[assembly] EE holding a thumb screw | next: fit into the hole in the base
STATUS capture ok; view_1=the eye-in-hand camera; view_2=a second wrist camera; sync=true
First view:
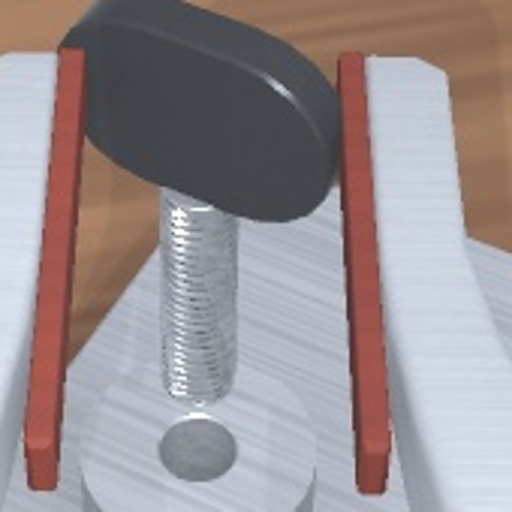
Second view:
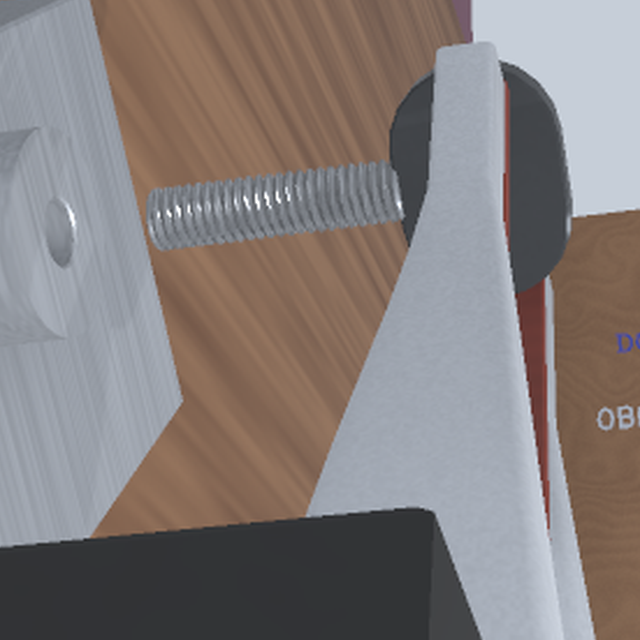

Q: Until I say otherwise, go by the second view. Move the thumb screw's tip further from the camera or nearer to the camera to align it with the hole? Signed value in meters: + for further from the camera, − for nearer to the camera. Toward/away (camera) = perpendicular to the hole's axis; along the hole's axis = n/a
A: 0.0000
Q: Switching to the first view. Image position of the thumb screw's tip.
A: (198, 379)
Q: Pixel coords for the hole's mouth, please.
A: (198, 447)
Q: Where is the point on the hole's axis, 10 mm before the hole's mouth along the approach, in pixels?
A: (198, 373)
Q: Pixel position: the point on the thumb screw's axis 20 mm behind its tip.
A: (199, 210)
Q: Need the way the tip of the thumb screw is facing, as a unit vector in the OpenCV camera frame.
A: [-0.01, 0.72, 0.69]
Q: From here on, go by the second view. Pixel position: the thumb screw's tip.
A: (157, 219)
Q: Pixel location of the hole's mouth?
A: (61, 231)
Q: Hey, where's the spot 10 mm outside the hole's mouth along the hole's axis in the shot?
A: (164, 219)
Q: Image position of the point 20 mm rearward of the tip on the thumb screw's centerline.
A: (368, 193)
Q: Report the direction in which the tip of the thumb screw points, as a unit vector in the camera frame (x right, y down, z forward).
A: [-0.98, 0.12, 0.13]
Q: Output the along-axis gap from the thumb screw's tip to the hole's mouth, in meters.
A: 0.0093 m
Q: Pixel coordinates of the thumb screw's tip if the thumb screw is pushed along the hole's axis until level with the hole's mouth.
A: (61, 231)
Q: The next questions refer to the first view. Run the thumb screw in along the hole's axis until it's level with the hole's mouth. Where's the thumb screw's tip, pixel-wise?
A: (198, 447)
